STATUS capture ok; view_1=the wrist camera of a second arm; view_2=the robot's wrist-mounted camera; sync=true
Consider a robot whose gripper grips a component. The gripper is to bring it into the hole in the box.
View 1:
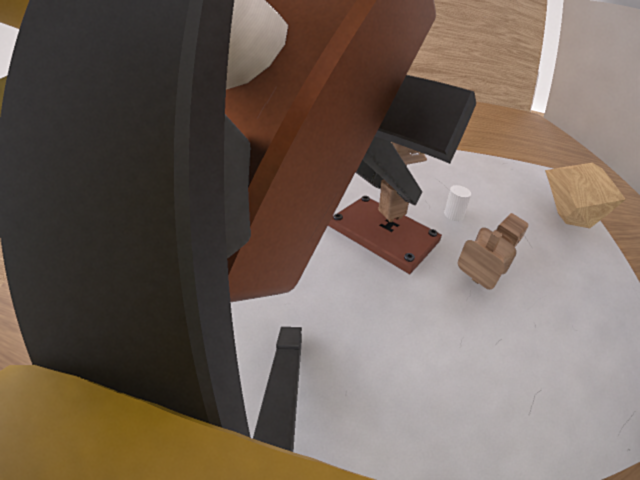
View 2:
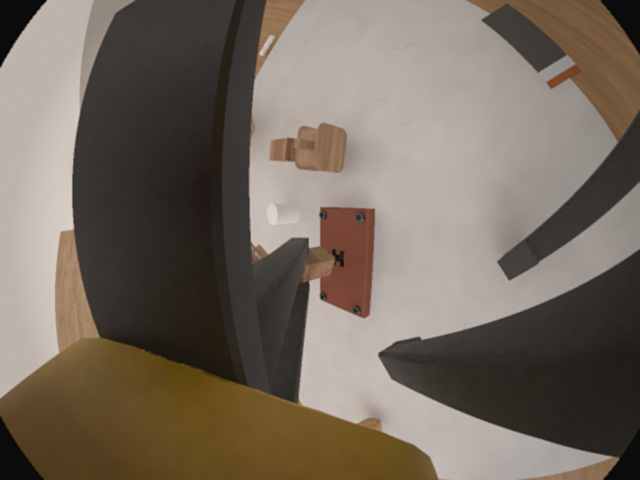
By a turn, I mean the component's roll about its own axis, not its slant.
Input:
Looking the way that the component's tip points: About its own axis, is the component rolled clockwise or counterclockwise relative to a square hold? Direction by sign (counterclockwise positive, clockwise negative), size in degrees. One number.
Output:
-23

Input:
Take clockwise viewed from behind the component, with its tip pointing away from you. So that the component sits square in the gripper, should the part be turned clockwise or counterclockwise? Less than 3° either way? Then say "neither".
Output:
Counterclockwise

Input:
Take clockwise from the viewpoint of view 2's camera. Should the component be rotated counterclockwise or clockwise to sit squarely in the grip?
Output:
Counterclockwise
